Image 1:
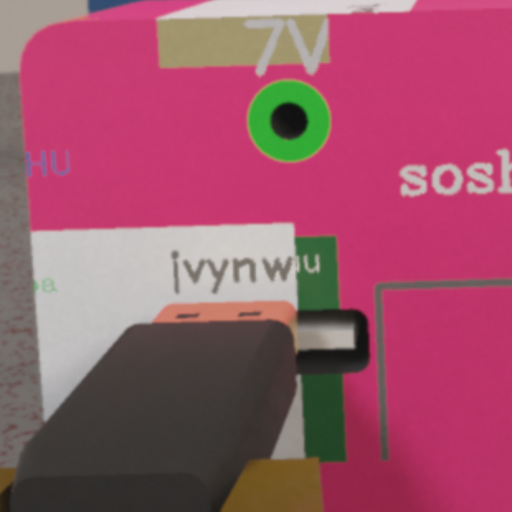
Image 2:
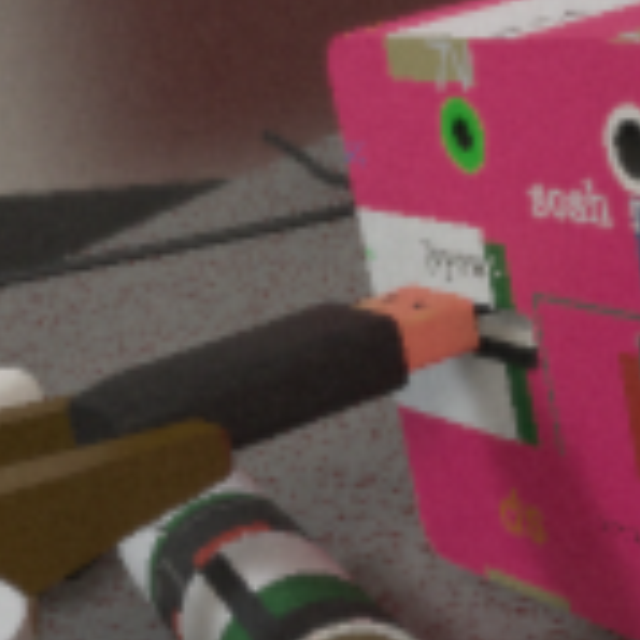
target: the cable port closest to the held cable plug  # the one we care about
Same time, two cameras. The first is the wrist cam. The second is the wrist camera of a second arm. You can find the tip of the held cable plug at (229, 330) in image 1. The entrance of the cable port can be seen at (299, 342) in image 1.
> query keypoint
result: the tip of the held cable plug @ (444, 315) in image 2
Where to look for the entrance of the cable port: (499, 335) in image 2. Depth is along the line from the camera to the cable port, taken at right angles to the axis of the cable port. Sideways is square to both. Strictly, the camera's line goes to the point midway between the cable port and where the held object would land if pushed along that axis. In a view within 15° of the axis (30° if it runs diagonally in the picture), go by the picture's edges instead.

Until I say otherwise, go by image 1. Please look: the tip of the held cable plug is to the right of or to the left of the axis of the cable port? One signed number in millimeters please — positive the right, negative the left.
-7

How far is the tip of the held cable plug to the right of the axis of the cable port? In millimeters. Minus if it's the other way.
-7

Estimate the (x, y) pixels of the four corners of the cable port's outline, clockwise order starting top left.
(227, 312), (368, 307), (371, 373), (231, 377)

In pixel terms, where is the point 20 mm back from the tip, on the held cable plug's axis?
(189, 396)

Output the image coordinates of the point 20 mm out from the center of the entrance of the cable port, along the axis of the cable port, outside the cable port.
(273, 409)

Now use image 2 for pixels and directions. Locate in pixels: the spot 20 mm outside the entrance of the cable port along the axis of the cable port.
(359, 387)

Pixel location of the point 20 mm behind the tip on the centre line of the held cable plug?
(303, 366)

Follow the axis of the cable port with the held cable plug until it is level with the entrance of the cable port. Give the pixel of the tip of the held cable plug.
(463, 308)

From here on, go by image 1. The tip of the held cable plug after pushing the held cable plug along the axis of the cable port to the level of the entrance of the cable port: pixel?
(234, 323)

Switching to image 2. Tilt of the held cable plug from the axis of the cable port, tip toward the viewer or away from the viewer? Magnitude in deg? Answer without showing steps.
0 degrees
